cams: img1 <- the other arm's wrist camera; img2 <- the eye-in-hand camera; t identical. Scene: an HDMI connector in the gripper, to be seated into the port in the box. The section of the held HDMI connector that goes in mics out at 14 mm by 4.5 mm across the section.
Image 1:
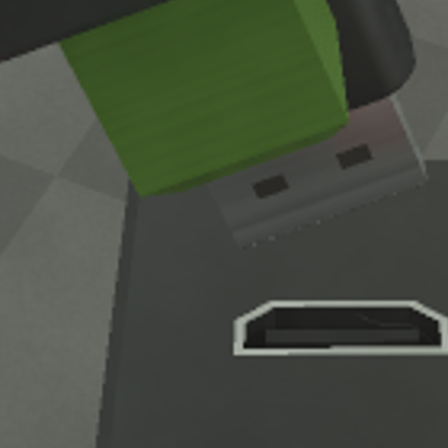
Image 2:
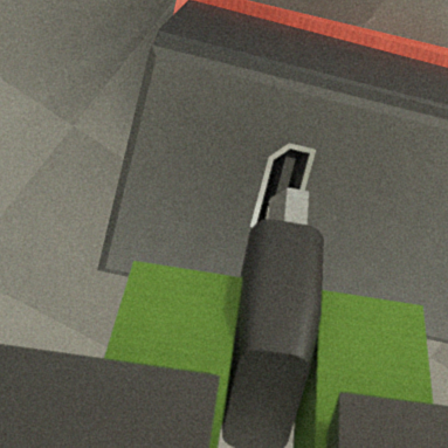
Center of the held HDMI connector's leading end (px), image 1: (332, 199)
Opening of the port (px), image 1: (342, 327)
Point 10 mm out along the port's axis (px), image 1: (342, 216)
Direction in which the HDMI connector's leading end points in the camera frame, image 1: [0.35, 0.79, 0.51]
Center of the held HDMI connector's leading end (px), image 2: (281, 229)
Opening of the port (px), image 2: (280, 196)
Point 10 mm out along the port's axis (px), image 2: (282, 220)
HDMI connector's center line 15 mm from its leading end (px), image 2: (272, 315)
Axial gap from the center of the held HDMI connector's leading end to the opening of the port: 11.5 mm
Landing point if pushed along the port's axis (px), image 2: (279, 201)
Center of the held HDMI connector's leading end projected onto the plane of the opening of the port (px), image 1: (332, 327)
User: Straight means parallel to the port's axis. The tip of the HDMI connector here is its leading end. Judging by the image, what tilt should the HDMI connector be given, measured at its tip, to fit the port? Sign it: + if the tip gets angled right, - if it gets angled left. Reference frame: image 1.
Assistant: -21°
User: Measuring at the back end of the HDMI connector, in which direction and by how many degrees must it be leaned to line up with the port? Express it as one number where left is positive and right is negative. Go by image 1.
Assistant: -21°
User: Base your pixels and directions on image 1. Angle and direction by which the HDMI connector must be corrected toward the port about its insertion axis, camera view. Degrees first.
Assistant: 4° clockwise
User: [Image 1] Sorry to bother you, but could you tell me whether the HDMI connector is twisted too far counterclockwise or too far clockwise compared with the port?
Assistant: Counterclockwise
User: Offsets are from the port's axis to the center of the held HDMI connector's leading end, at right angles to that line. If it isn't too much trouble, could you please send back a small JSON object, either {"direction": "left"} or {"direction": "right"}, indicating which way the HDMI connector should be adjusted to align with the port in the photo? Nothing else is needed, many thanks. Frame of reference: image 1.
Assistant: {"direction": "right"}
